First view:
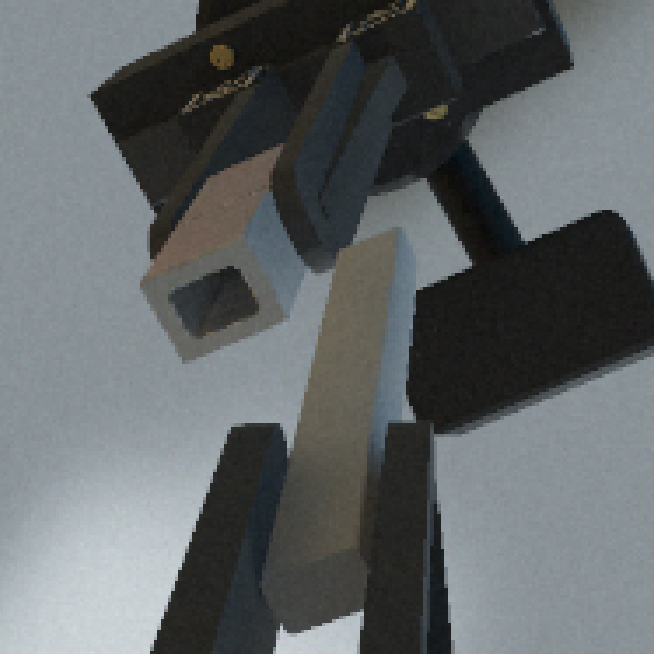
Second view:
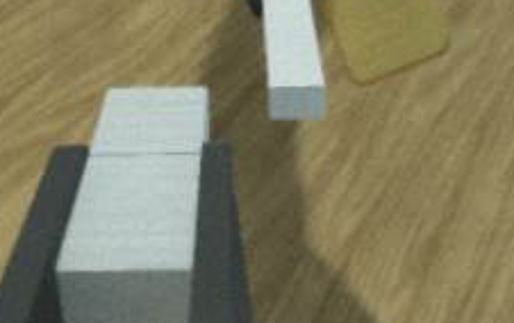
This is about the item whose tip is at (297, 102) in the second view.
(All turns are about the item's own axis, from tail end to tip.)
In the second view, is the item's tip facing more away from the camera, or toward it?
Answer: toward
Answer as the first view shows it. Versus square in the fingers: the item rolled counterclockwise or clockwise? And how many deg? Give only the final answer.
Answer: counterclockwise, 22°
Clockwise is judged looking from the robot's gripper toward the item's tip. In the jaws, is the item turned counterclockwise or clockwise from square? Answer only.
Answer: counterclockwise
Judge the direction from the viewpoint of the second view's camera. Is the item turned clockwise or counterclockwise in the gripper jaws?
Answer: clockwise
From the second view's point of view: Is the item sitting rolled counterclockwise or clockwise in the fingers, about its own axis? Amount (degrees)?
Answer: clockwise, 22°
